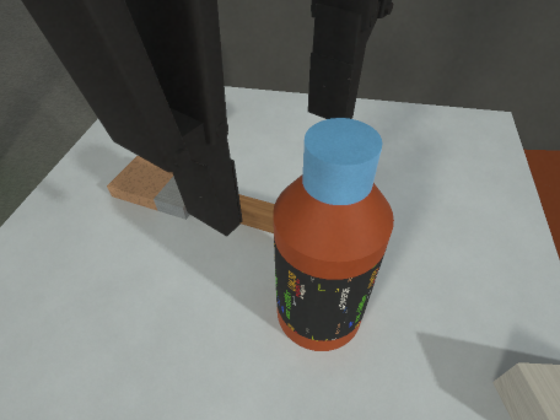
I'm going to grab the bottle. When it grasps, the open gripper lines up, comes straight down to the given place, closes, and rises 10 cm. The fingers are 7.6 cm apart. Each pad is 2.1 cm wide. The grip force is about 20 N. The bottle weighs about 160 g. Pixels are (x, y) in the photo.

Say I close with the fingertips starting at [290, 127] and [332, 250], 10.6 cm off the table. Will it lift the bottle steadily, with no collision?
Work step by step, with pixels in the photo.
Way in: clear.
The fingers overlap it by 2.3 cm from their tips.
Width at the pads: 3.0 cm
Once gripped, the pads press on it about 20° from head-on.
Weight: about 160 g
Center of mass: [325, 260], 0.7 cm horizontally from the middle of where it's gripped
The pads can hold that.
Answer: Yes
